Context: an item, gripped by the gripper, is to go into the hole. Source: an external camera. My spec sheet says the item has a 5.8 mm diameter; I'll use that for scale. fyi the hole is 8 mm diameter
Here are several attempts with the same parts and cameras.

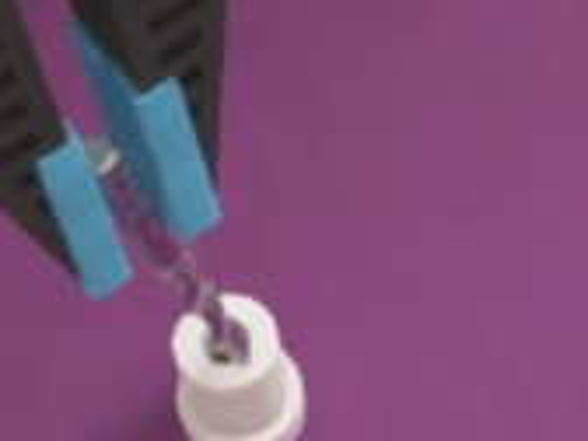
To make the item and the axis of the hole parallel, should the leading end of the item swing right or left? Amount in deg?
Left, 9.0°
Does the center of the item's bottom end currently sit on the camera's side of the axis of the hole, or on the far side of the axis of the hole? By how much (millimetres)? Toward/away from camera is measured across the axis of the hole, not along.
Camera's side, 3.3 mm
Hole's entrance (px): (224, 340)
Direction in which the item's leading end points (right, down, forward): [0.18, 0.29, 0.94]
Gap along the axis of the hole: 0.4 mm

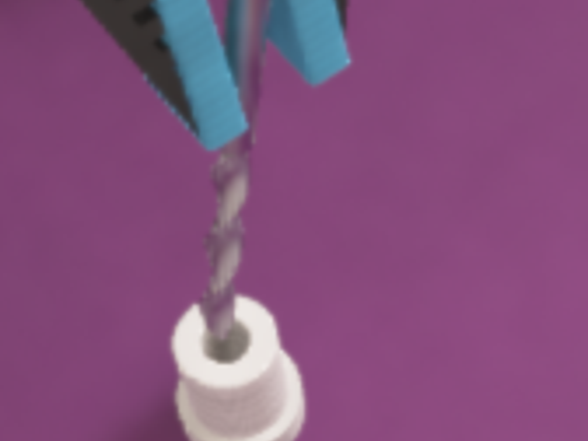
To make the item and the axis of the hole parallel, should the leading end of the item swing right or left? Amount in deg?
Right, 13.5°
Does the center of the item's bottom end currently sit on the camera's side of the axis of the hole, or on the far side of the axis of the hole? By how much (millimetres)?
Camera's side, 2.2 mm
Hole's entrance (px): (224, 340)
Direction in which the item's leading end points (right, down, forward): [-0.14, 0.57, 0.81]
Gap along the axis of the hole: 9.6 mm

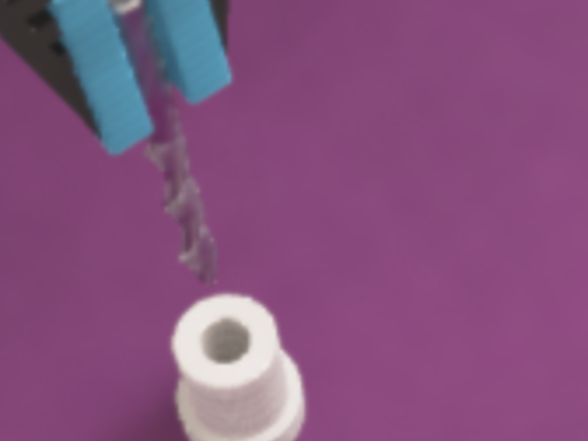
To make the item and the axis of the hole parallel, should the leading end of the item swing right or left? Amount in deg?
Left, 0.6°
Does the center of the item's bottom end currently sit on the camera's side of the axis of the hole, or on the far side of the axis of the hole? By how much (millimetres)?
Camera's side, 0.5 mm
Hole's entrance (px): (224, 340)
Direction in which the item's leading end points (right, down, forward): [0.05, 0.37, 0.93]
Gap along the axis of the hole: 23.9 mm
